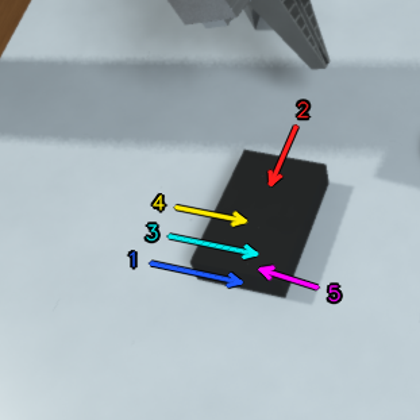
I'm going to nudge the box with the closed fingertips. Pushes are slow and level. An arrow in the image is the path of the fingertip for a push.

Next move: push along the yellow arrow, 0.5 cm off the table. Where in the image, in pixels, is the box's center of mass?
(263, 220)

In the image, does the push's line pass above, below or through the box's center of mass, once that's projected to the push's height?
Through it

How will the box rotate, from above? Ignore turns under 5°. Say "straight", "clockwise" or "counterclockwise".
straight
